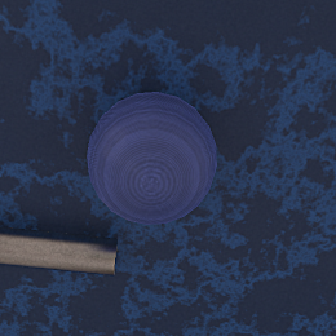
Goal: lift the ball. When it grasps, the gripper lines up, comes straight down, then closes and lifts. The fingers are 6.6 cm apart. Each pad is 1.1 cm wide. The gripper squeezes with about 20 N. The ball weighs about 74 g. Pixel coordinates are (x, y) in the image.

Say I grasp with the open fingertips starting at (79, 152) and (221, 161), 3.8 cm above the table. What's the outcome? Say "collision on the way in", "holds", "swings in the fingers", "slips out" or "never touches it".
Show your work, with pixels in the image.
Way in: clear.
The fingers overlap it by 2.4 cm from their tips.
Width at the pads: 5.9 cm
Once gripped, the pads press on it about 10° from head-on.
Weight: about 74 g
Center of mass: (151, 160), 0.4 cm horizontally from the middle of where it's gripped
The pads can hold that.
Answer: holds
